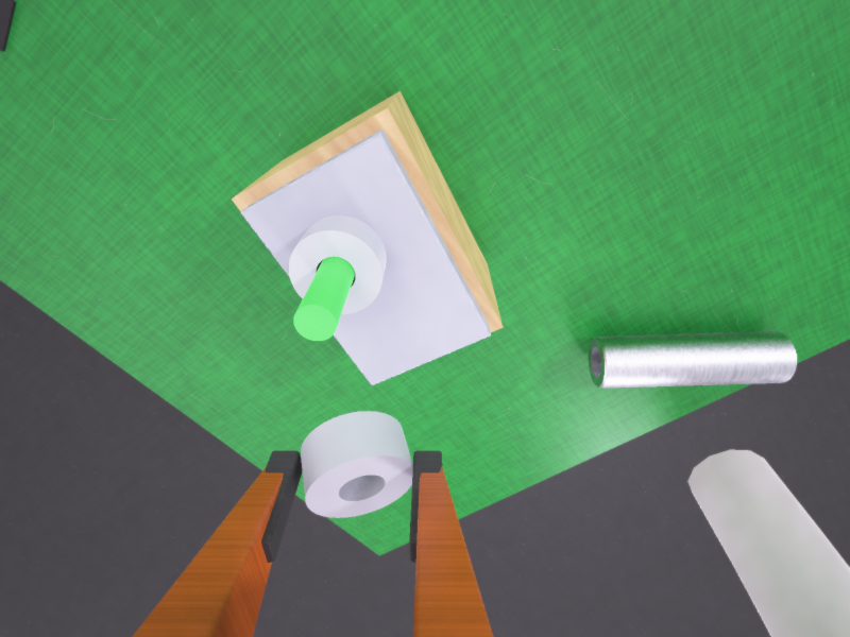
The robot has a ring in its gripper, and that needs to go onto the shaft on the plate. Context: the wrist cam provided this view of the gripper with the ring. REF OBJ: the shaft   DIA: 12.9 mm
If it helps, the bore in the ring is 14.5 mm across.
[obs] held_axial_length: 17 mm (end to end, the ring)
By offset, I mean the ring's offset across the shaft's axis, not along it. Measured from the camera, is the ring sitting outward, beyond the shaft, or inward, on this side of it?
Outward
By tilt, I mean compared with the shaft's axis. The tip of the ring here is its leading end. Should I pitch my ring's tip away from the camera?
Yes.
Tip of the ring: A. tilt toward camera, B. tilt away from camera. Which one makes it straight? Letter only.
B
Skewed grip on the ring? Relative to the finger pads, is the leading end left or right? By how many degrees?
17 degrees left
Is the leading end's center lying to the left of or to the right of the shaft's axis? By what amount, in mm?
22 mm right
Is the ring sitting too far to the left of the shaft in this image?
No
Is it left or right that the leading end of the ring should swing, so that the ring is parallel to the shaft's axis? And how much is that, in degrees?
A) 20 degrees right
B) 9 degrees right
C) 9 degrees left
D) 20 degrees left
A
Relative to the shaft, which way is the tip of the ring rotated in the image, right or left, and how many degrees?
Left, 20 degrees
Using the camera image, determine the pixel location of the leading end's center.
[353, 443]
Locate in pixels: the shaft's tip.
[315, 323]
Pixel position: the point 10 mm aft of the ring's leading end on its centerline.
[358, 469]
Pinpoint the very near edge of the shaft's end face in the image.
[319, 305]
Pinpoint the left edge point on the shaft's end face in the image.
[293, 317]
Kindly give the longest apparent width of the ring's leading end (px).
104
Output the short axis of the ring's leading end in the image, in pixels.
57
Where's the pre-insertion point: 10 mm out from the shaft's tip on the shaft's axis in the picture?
[307, 342]
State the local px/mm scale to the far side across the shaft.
2.7
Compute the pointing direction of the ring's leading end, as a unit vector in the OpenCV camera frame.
[-0.30, -0.64, 0.71]
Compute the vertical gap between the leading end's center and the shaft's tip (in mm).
8
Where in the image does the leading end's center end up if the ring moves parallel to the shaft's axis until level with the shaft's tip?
[356, 426]
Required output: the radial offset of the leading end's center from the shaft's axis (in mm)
43
